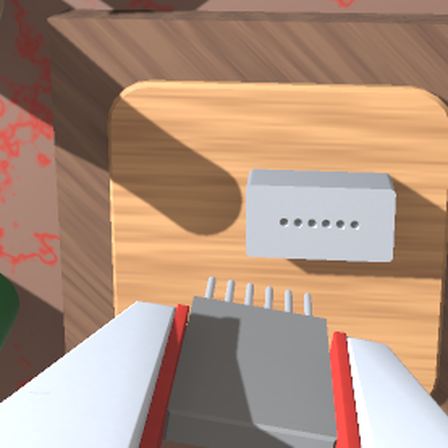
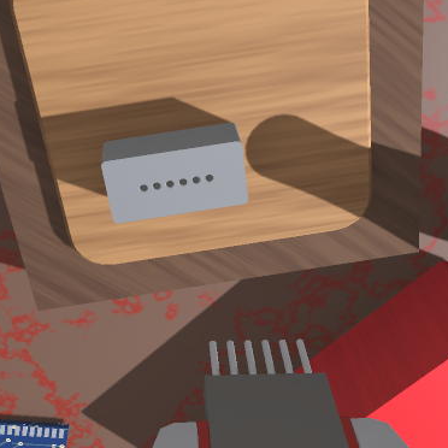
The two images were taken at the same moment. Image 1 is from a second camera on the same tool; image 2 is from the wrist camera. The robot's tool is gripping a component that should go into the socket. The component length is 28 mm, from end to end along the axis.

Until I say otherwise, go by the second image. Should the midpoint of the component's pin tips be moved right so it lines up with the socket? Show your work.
Tip at (256, 342), socket at (176, 183)
Gap along the axis ≈ 35.7 mm
Pushed straight in, it lands at (225, 206)
Its miss has a component of 44.1 px right
Scale that way ≈ 5.16 px/mm
Offset = 44.1 / 5.16 = 8.5 mm
Answer: No
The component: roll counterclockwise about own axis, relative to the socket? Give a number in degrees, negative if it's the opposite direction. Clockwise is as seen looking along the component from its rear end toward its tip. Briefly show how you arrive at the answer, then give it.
Across its tip, its midline runs from (210, 343) to (301, 341)
Matched to the socket, that would run from (210, 348) to (302, 336)
So it's rolled about 9° clockwise
Answer: -9
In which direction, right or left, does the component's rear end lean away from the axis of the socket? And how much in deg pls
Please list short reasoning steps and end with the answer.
Tip at (256, 342)
10 mm back along its center line: (267, 399)
If it were straight, that would be at (269, 399)
The difference has a component of 1.8 px left
At about 7.65 px/mm, that's 1.8 / 7.65 = 0.2 mm
Its rear end leans asin(0.2 / 10) = 1° that way, so its tip points right
Answer: Left, 1°
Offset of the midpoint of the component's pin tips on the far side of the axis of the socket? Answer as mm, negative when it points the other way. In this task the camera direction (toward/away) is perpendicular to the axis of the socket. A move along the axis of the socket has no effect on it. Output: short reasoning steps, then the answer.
The second image: tip at (256, 342), socket at (176, 183)
The first image: tip at (259, 288), socket at (319, 223)
Let g be the gap along the axis, d the offset away from the second image's camera, and s the offset to the right in the second image
s ≈ 8.5 mm
In the second image it looks 24.0 mm out along the axis: 0.52 g + 0.85 d - 0.06 s = 24.0
In the first image it looks 8.0 mm out along the axis: 0.42 g - 0.91 d - 0.04 s = 8.0
Solving: g = 35.4 mm, d = 7.2 mm
Answer: 7.2
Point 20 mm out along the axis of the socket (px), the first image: (322, 279)
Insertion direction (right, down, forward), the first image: [0.08, -0.21, 0.98]
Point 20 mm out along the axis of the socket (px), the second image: (183, 247)
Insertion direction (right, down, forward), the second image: [-0.07, -0.40, 0.91]
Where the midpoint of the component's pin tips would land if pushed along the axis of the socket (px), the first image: (271, 186)
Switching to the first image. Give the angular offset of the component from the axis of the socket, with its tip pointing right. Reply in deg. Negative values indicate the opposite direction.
-1
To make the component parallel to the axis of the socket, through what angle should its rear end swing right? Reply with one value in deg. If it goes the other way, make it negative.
-1
